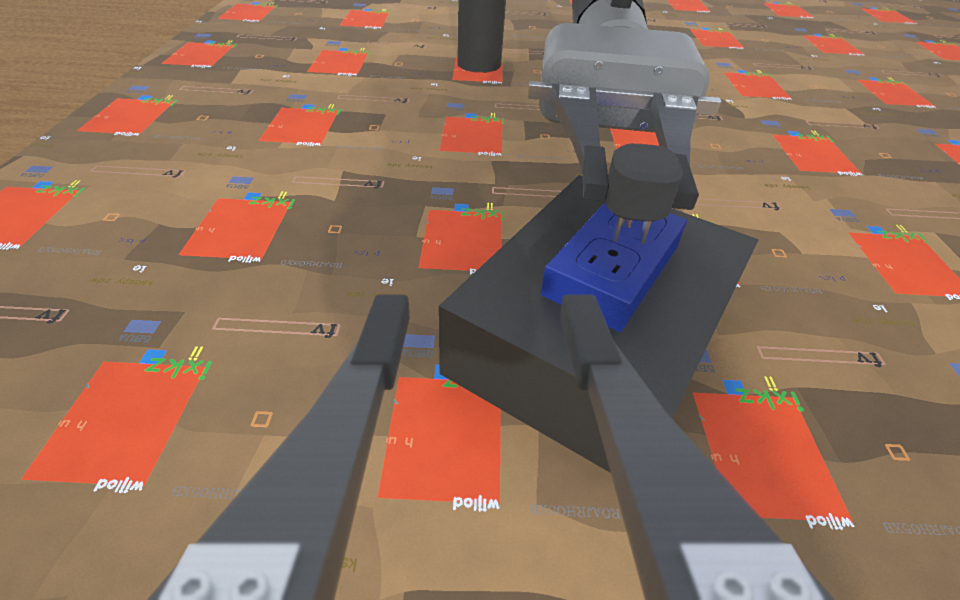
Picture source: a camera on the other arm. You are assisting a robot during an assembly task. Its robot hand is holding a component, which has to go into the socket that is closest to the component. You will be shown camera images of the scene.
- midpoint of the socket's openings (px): [608, 258]
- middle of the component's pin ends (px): [627, 233]
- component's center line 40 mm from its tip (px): [648, 158]
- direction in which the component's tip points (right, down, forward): [-0.04, 0.72, 0.70]
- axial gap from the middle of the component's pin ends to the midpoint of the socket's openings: 16.6 mm
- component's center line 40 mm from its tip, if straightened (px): [648, 158]
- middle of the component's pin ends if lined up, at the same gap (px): [615, 232]
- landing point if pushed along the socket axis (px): [619, 259]
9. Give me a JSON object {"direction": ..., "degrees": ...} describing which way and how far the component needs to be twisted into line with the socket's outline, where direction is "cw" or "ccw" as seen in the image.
{"direction": "cw", "degrees": 27}
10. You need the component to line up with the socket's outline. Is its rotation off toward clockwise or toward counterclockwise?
It's off toward counterclockwise.
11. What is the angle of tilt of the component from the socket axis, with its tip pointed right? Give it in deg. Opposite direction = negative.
0
